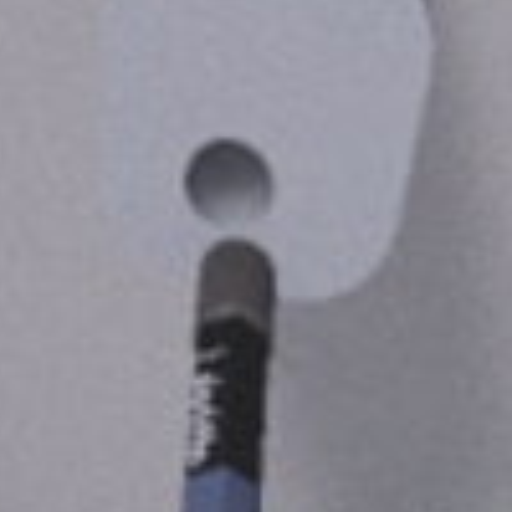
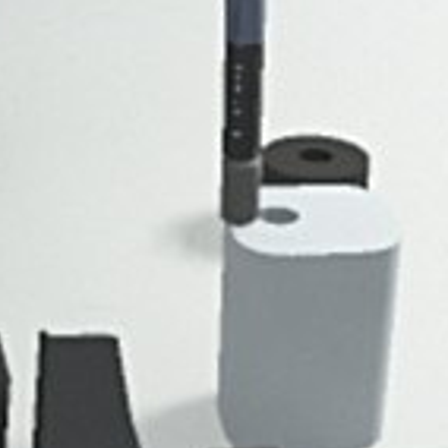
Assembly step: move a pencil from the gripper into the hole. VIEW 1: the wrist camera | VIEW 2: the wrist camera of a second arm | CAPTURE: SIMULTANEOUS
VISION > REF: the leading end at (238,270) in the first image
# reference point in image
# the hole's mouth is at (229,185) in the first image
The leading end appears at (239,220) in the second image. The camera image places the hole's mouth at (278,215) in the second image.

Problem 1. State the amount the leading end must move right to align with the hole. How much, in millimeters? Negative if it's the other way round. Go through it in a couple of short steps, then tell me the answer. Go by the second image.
Leading end at (239,220), hole at (278,215)
Gap along the axis ≈ 0.2 mm
Pushed straight in, it lands at (239,221)
Its miss has a component of 38.6 px left
Scale that way ≈ 5.3 px/mm
Offset = 38.6 / 5.3 = 7.3 mm
=> +7.3

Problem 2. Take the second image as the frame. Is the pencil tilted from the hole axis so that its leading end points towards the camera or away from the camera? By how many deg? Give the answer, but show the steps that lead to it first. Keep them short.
Leading end at (239,220)
30 mm back along its center line: (243,69)
If it were straight, that would be at (246,70)
The difference has a component of 0.8 px away from the camera
At about 1.93 px/mm, that's 0.8 / 1.93 = 0.4 mm
Its back end leans asin(0.4 / 30) = 1° that way, so its leading end points towards the camera
=> Towards, 1 degree

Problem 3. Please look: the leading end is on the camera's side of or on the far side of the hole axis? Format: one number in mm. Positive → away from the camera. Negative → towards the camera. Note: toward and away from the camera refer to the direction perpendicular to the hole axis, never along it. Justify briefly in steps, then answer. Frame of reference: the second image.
The second image: leading end at (239,220), hole at (278,215)
The first image: leading end at (238,270), hole at (229,185)
Let g be the gap along the axis, d the offset away from the second image's camera, and s the offset to the right in the second image
s ≈ -7.3 mm
In the second image it looks -1.3 mm out along the axis: 0.9 g + 0.43 d + 0.01 s = -1.3
In the first image it looks 1.3 mm across the axis (right is positive): -0.96 d + 0.27 s = 1.3
Solving: g = 0.3 mm, d = -3.4 mm
=> -3.4

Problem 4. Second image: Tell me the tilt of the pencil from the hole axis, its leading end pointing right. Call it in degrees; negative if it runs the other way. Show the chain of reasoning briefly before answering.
Leading end at (239,220)
30 mm back along its center line: (243,69)
If it were straight, that would be at (246,70)
The difference has a component of 2.6 px left
At about 5.56 px/mm, that's 2.6 / 5.56 = 0.5 mm
Its back end leans asin(0.5 / 30) = 1° that way, so its leading end points right
=> +1
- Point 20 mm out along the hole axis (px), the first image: (223,304)
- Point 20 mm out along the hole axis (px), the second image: (283,117)
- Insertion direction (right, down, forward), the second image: [-0.05, 0.92, 0.39]
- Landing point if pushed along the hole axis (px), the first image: (238,269)

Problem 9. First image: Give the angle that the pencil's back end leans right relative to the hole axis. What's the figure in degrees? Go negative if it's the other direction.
-1
